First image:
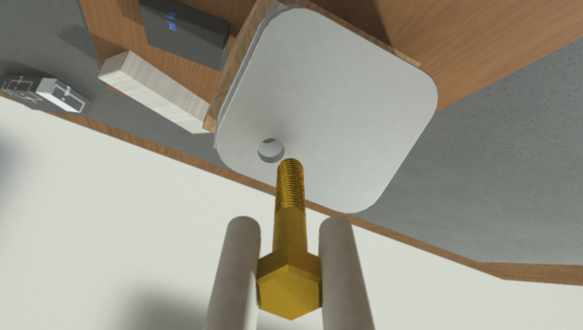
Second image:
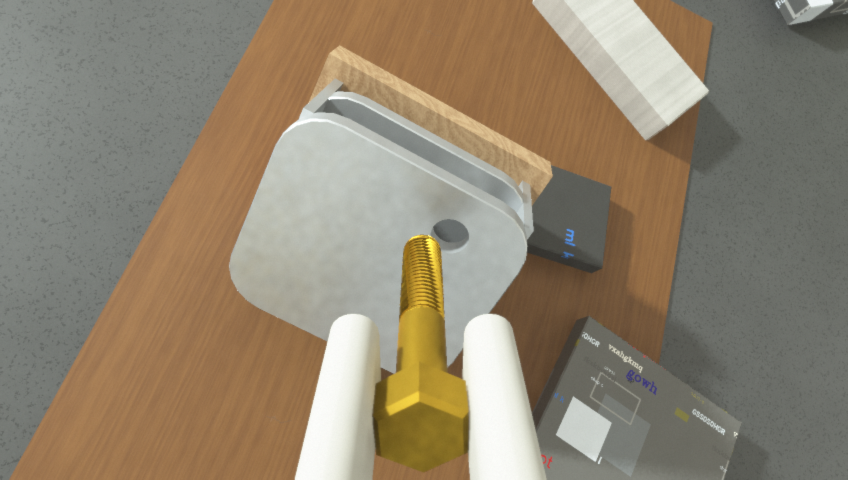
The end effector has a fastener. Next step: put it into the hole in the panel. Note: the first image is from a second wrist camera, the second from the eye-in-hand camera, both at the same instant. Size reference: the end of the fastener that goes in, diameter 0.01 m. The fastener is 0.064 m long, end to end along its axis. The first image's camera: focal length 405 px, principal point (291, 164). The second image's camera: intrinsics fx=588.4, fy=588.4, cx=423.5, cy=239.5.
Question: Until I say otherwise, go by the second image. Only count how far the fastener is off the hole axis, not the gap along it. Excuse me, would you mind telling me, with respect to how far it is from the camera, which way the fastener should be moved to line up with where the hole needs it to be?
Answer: Farther from the camera
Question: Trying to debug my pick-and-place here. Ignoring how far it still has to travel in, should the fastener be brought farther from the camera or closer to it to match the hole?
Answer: Farther
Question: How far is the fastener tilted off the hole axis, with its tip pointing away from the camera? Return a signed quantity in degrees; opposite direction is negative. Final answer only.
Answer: 3
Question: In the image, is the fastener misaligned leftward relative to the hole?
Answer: Yes
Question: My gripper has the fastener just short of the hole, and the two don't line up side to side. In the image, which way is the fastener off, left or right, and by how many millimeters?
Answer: Left, 6.4 mm
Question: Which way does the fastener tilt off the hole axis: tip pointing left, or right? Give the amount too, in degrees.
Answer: 7 degrees left
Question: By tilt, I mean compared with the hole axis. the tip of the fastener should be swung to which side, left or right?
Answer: right
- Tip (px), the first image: (290, 169)
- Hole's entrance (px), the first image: (271, 150)
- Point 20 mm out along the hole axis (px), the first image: (276, 173)
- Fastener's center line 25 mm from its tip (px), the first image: (290, 205)
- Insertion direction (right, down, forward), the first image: [-0.13, -0.42, 0.90]
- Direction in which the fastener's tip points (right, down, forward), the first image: [0.00, -0.46, 0.89]
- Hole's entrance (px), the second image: (449, 236)
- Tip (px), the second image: (422, 250)
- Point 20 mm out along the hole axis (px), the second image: (442, 274)
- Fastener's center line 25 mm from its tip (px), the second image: (422, 303)
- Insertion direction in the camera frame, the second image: [0.13, -0.48, 0.87]
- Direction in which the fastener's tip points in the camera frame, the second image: [0.00, -0.46, 0.89]
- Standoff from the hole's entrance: 12.8 mm
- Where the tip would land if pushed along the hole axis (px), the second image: (428, 227)
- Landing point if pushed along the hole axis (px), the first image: (286, 155)
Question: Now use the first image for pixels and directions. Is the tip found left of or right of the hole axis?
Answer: Right
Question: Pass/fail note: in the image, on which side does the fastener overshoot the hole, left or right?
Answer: Right
